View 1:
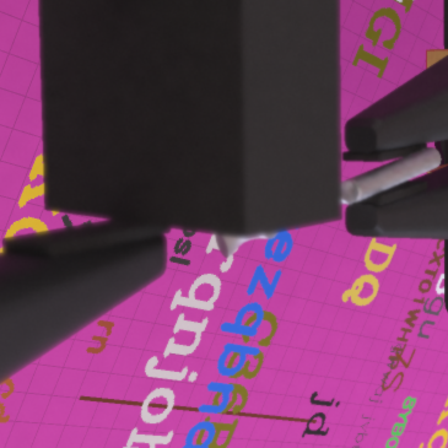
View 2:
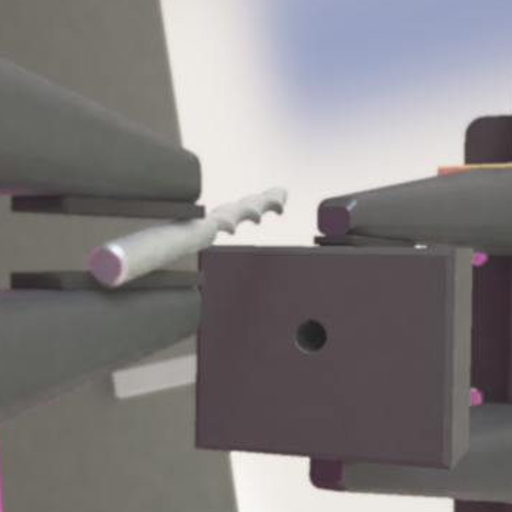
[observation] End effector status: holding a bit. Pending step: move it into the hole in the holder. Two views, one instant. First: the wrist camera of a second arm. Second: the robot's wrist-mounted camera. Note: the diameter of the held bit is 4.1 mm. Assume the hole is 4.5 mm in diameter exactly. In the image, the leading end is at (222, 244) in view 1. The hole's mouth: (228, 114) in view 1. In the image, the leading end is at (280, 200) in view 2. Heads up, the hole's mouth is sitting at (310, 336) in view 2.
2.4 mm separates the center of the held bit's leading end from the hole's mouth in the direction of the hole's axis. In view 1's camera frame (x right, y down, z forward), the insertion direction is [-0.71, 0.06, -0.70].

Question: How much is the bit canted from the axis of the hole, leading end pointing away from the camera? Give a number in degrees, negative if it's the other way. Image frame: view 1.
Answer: +1.5
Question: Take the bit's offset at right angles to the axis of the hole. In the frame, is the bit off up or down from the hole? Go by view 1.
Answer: down
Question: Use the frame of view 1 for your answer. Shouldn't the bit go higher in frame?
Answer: Yes
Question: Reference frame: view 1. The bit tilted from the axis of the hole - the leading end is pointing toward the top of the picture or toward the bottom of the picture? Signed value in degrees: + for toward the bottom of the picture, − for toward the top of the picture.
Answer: +8.4
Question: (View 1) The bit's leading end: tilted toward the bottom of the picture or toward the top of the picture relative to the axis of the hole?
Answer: down
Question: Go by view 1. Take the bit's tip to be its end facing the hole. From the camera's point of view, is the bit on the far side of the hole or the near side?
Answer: The far side
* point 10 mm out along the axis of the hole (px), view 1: (275, 111)
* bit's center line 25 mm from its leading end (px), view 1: (325, 201)
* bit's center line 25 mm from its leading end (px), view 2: (222, 222)
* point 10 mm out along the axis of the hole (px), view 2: (291, 341)
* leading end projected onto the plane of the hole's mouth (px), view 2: (285, 200)
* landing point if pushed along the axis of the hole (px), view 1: (210, 247)
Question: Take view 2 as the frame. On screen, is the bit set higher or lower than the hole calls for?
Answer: higher
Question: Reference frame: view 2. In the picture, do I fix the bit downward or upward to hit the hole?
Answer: Fix it downward in the picture.
